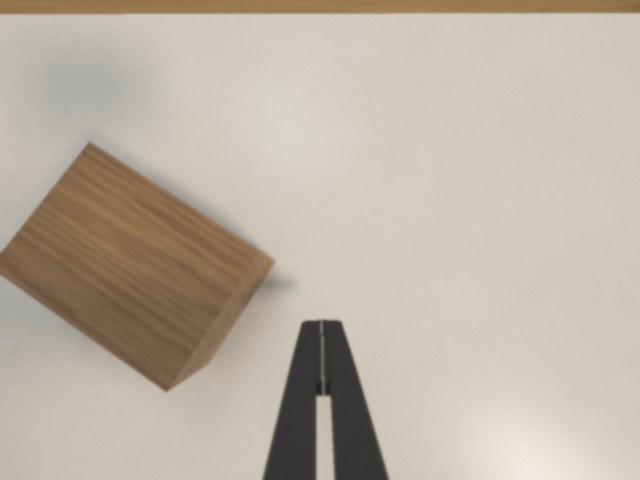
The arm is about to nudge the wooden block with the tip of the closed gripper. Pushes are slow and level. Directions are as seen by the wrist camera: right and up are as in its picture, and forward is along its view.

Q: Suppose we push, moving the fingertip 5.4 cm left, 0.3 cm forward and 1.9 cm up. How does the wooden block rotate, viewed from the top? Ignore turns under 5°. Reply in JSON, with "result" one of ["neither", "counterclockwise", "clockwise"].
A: {"result": "neither"}
